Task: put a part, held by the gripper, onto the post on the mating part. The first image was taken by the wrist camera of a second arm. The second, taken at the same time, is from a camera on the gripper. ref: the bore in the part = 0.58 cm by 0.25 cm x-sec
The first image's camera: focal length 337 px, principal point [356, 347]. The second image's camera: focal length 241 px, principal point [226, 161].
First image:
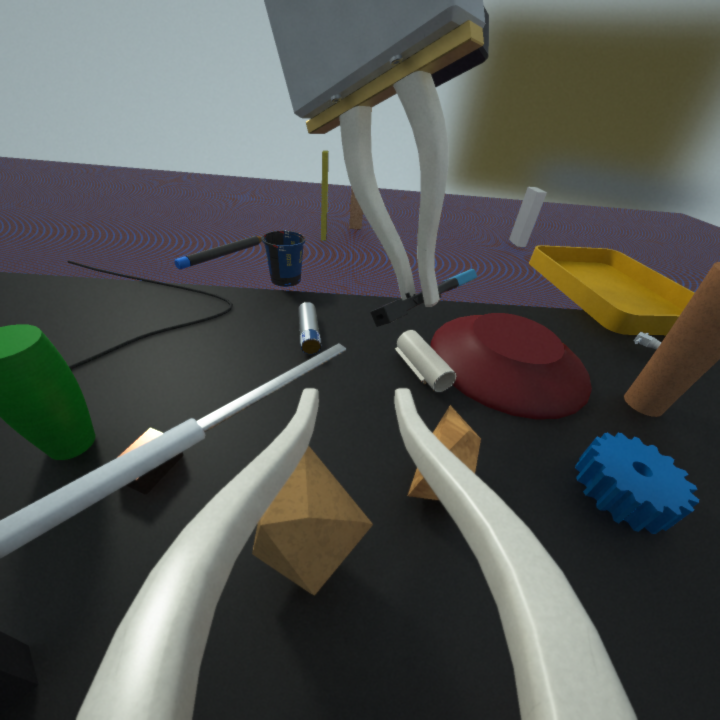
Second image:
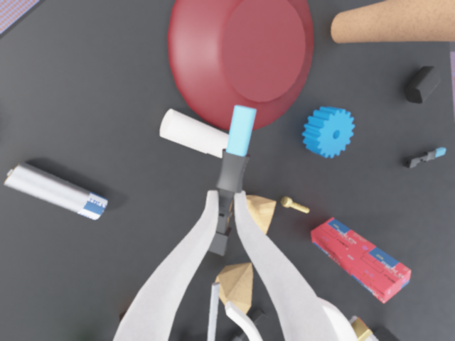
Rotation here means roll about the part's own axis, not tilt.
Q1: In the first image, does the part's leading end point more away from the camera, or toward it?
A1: toward
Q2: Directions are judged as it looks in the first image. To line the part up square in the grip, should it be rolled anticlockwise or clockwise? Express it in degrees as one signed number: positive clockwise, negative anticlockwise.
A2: 15
